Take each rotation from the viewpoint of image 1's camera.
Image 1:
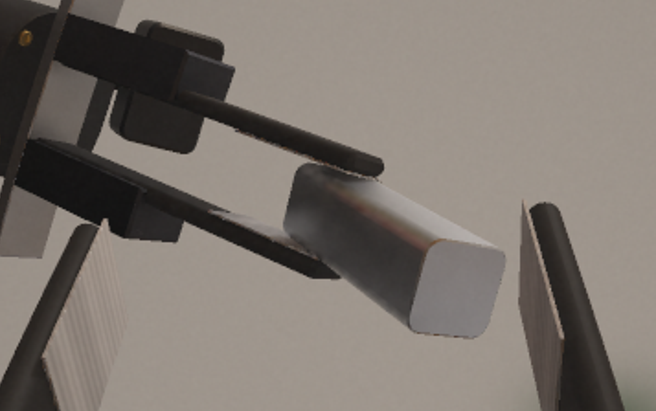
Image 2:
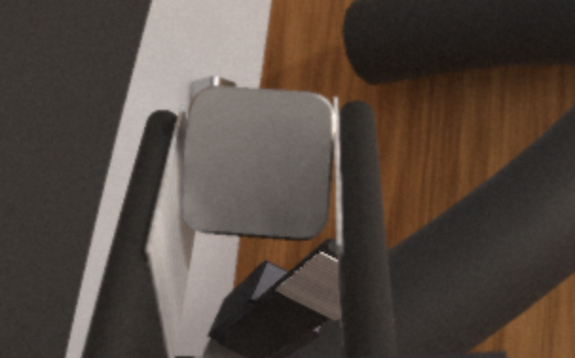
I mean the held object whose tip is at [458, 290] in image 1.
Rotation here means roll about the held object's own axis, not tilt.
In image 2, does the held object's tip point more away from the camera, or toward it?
away
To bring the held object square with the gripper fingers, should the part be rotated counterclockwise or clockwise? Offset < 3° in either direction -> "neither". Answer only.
clockwise
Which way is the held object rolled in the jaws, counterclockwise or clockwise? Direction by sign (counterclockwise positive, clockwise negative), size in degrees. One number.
6.8
